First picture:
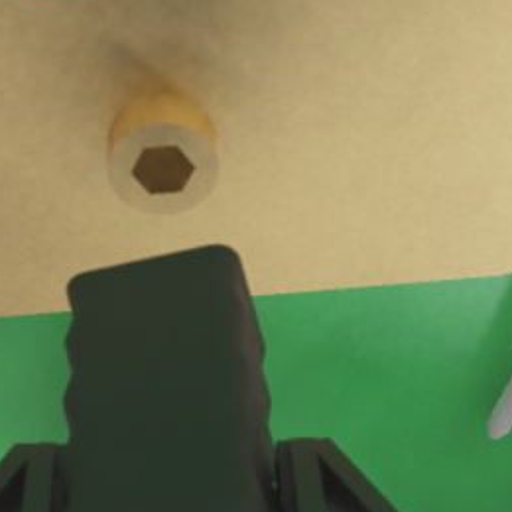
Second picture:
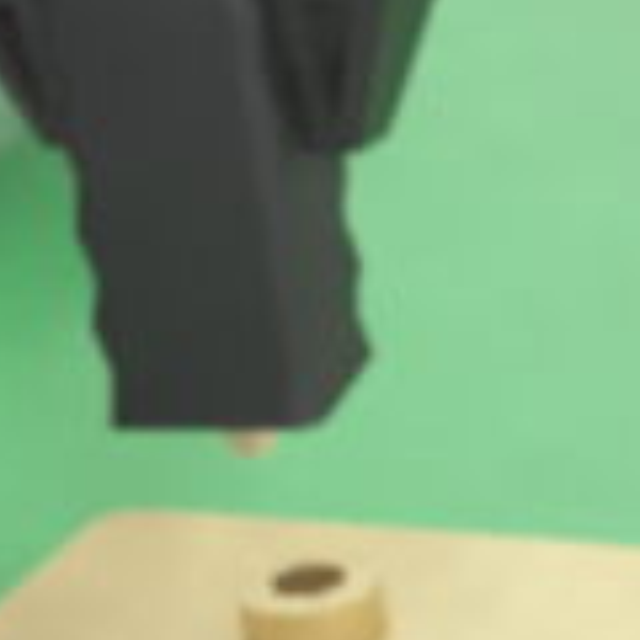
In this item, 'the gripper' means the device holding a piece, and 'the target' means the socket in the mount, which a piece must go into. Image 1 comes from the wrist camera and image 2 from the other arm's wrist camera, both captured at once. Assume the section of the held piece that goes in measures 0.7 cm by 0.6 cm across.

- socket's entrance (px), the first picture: (163, 170)
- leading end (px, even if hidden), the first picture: (166, 287)
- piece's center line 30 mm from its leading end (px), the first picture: (175, 488)
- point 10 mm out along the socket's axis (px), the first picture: (163, 223)
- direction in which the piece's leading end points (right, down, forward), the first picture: [-0.03, -0.71, 0.70]
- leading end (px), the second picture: (253, 450)
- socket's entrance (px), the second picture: (308, 580)
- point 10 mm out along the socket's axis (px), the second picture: (291, 476)
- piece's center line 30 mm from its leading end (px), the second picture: (199, 109)
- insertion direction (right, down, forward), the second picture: [0.18, 0.86, 0.48]
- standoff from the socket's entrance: 1.48 cm
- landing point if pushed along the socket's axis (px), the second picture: (279, 606)
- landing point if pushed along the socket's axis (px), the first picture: (165, 206)
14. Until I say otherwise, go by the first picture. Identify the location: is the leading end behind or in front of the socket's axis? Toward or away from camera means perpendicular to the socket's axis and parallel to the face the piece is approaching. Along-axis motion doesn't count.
behind
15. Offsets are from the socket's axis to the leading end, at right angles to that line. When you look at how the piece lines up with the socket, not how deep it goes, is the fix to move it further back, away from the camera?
No
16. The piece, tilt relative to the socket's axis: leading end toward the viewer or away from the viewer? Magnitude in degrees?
0 degrees
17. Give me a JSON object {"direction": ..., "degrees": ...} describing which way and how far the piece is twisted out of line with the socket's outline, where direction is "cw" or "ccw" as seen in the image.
{"direction": "ccw", "degrees": 9}
